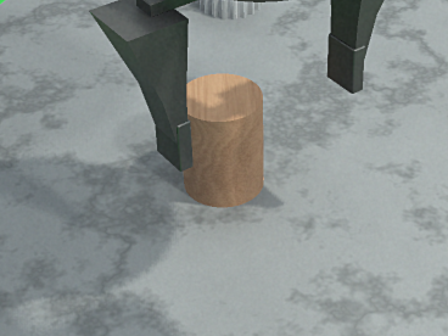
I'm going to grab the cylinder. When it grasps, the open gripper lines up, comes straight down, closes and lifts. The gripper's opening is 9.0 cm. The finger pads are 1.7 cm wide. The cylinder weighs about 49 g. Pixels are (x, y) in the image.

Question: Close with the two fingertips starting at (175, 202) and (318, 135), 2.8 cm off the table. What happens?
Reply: A finger catches its edge, and pushes it aside.
